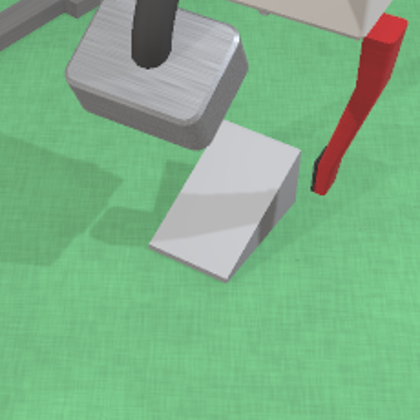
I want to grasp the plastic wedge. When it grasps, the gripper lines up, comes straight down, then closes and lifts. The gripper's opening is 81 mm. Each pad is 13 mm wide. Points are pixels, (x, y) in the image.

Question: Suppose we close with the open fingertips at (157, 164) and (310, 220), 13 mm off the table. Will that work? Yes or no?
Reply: Yes
